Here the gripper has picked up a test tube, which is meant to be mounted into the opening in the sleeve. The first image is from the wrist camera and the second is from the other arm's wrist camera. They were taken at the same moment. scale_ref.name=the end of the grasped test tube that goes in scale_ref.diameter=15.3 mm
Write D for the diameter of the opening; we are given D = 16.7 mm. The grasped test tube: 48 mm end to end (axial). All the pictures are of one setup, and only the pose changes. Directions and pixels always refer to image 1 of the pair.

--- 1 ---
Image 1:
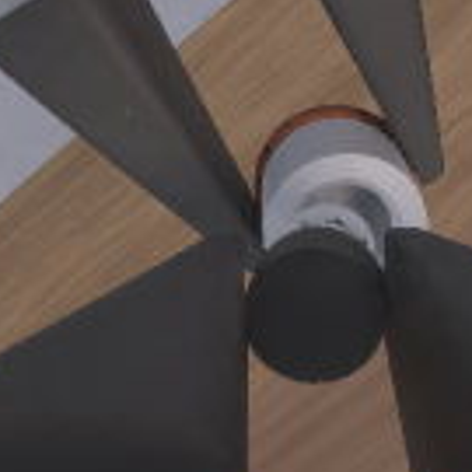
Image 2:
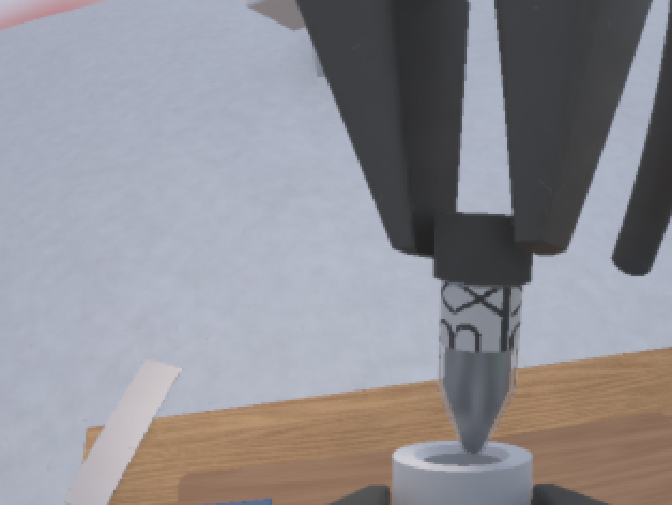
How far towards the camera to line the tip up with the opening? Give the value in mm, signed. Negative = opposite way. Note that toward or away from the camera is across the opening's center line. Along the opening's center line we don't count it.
-1.2
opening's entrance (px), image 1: x=346, y=232

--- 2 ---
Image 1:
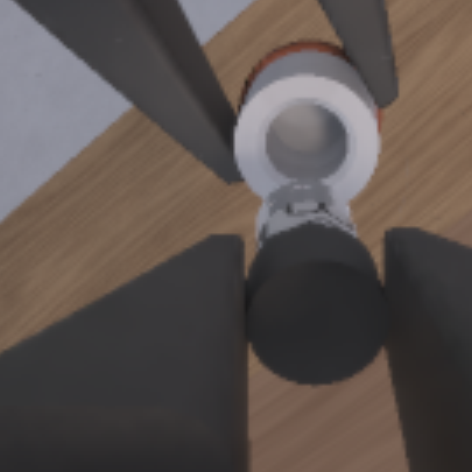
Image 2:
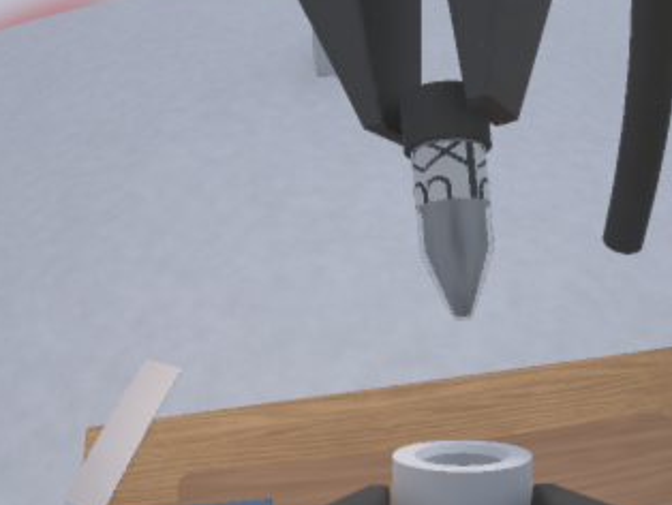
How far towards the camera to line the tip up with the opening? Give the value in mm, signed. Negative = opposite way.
-0.1
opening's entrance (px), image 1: x=306, y=145

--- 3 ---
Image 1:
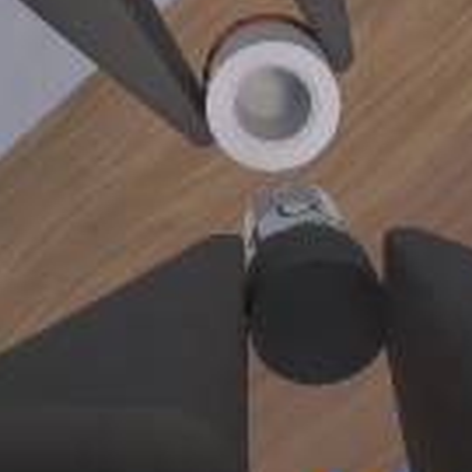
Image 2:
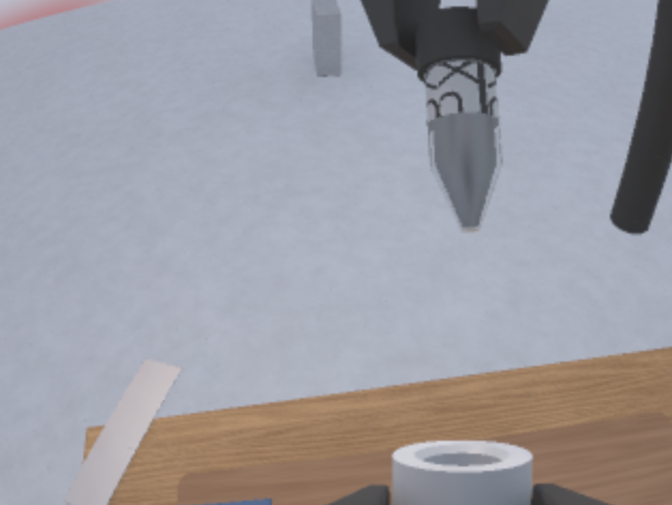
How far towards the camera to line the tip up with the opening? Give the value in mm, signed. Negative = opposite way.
3.2
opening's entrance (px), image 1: x=273, y=107

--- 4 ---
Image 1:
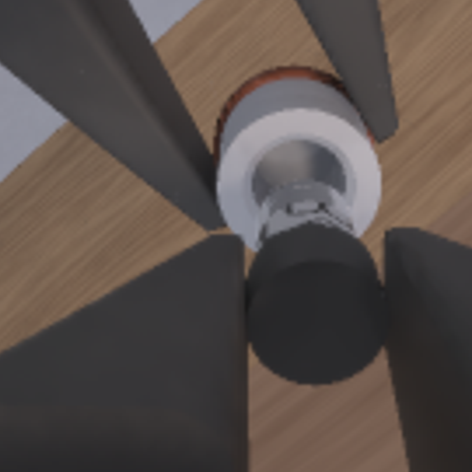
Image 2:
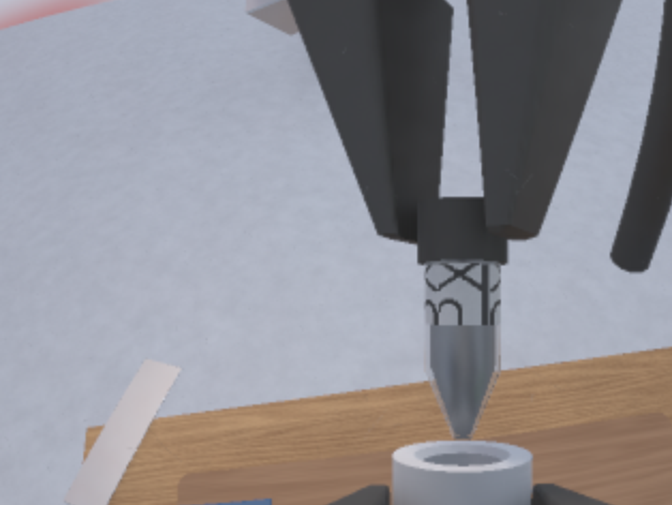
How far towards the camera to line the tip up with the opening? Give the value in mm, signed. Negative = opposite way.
0.0
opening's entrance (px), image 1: x=299, y=188

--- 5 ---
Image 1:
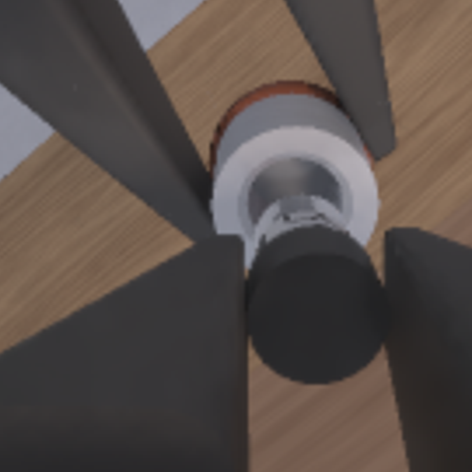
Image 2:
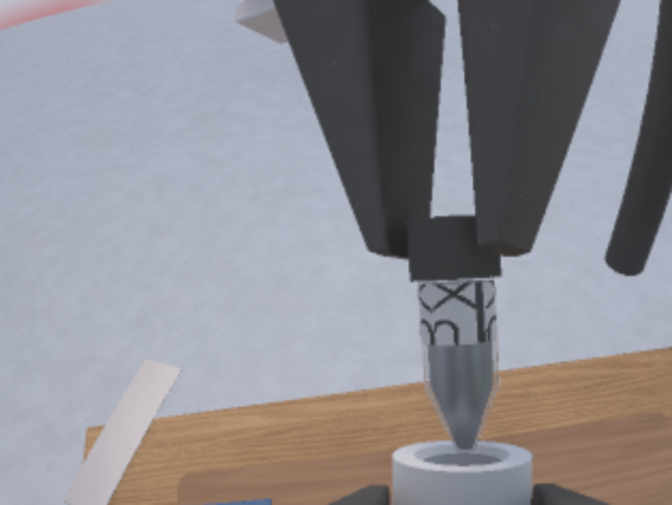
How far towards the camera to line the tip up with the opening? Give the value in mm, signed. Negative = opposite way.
1.8
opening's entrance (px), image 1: x=295, y=206
